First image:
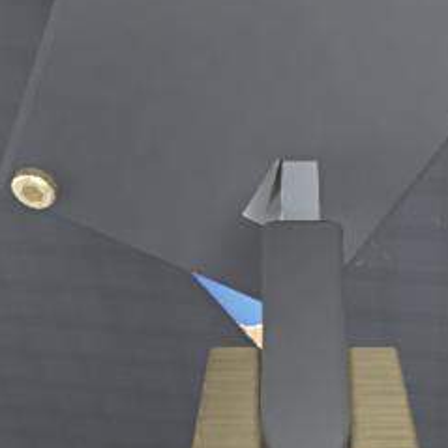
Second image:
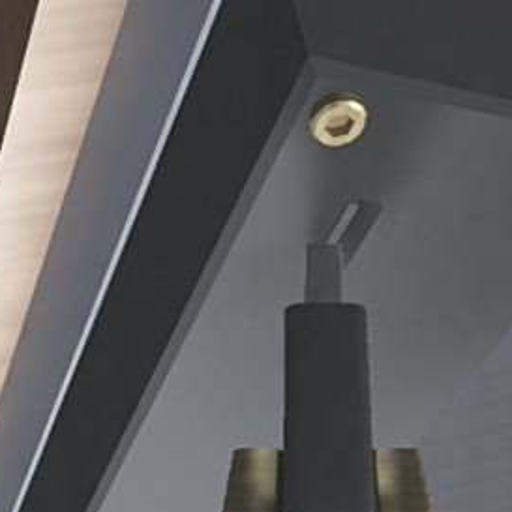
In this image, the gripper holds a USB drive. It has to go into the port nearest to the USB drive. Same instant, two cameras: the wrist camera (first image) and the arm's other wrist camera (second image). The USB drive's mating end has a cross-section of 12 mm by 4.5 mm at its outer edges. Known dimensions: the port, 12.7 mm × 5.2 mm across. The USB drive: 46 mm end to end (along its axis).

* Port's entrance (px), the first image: (276, 195)
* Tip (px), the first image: (299, 192)
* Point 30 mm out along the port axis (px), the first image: (228, 370)
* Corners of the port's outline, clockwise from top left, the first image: (277, 157), (313, 174), (275, 230), (241, 215)
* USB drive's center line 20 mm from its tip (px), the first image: (301, 315)
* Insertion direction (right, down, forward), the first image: [0.20, -0.82, 0.53]
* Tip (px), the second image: (322, 275)
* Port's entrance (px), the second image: (345, 237)
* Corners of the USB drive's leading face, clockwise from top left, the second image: (305, 242), (341, 242), (338, 307), (304, 307)
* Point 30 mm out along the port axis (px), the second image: (402, 433)
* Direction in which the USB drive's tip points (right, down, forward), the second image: [0.00, -0.87, 0.50]
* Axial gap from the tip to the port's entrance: 2.5 mm
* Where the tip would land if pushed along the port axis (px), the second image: (318, 261)
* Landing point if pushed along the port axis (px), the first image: (302, 179)
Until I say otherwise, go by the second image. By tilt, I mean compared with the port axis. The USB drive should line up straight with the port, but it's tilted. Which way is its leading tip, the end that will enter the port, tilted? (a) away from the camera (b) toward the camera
a
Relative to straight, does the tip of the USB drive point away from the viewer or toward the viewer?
away
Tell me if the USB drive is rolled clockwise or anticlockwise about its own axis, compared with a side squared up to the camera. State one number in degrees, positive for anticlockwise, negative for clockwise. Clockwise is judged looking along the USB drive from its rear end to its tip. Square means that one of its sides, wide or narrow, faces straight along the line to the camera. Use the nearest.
-2
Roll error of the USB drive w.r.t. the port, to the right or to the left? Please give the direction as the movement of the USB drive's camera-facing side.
Left
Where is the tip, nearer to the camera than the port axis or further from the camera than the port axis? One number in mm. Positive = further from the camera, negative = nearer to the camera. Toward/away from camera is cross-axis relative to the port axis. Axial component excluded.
2.9
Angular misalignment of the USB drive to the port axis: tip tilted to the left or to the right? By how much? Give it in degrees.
10 deg right
